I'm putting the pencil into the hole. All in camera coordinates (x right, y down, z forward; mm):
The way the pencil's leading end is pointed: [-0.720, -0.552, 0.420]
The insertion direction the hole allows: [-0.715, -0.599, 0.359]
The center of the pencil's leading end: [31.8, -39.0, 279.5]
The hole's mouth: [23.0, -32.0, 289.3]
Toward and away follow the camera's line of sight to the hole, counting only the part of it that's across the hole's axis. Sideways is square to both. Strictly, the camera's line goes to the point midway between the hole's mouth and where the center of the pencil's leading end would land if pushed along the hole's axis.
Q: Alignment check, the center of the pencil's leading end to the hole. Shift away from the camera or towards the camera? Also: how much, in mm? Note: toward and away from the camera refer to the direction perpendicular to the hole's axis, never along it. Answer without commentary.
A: away, 6.4 mm
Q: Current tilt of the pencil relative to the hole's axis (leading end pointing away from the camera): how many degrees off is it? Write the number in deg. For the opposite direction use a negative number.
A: 3
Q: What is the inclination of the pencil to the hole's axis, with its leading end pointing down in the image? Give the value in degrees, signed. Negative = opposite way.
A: 3
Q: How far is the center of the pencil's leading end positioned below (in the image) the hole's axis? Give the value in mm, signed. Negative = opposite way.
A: -12.2
